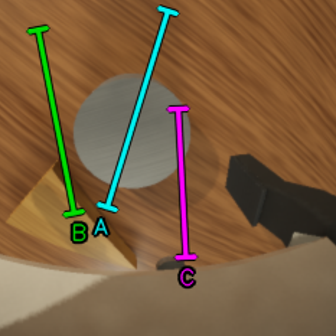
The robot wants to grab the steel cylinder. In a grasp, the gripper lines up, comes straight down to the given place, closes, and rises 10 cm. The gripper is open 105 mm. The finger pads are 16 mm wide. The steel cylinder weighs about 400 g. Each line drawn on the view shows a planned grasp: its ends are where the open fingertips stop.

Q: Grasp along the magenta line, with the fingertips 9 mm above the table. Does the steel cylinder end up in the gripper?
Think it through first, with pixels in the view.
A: Open fingertips: (178, 108) and (185, 257)
Way in: a finger hits the steel cylinder at (167, 115).
Answer: No.
